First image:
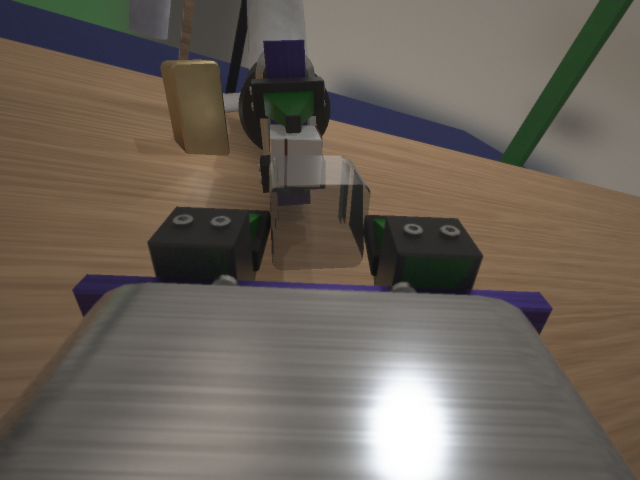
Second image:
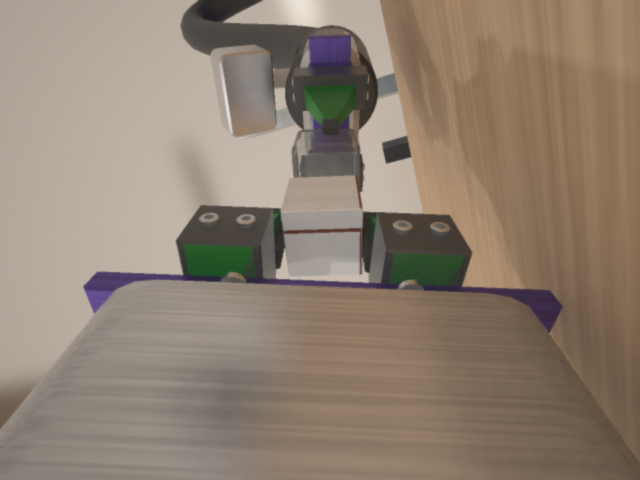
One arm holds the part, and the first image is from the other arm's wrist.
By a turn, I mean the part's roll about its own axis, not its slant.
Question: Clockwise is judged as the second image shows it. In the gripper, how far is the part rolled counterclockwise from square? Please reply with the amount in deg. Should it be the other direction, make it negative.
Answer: 5
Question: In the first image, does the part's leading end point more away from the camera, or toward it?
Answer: toward
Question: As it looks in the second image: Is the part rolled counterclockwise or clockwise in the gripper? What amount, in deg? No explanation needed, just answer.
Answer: counterclockwise, 5°
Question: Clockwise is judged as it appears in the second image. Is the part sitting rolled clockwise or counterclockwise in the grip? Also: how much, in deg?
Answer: counterclockwise, 5°
